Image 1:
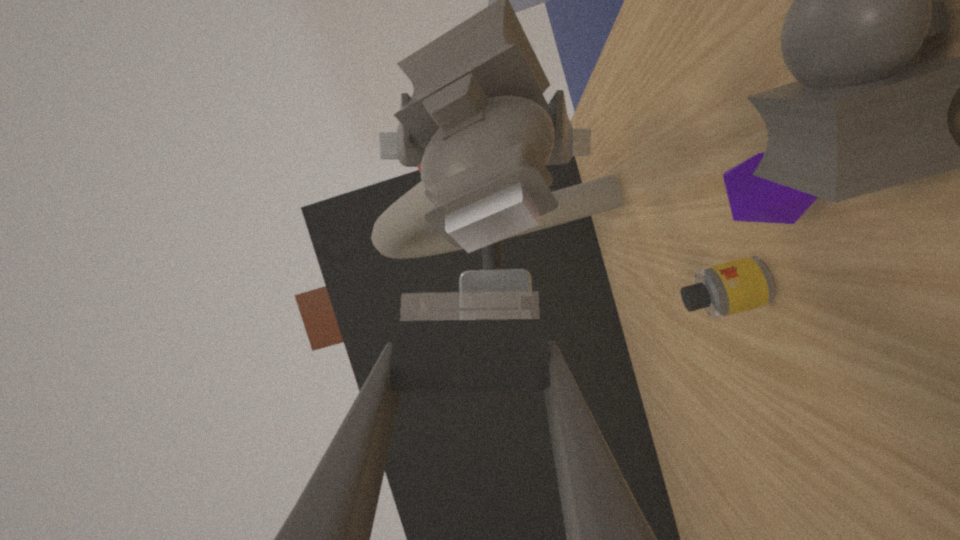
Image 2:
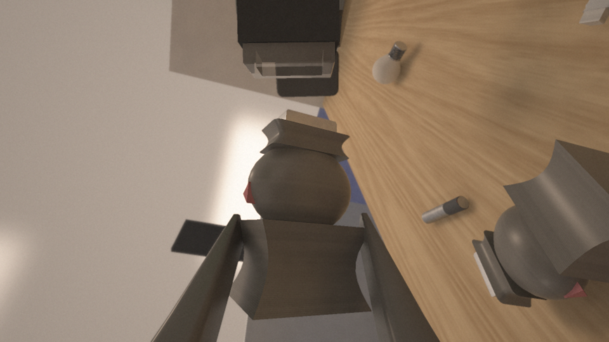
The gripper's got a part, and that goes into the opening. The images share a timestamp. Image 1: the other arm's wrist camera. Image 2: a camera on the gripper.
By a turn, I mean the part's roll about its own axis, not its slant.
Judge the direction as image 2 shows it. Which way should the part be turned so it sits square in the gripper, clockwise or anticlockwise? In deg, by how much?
28° anticlockwise
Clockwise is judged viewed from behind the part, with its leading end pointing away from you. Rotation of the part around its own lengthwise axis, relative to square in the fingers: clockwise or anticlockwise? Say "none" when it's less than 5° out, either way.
Clockwise
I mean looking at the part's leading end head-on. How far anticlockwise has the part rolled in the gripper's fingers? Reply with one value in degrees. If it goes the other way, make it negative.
+28
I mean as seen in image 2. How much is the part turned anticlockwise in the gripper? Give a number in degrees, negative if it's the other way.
-28
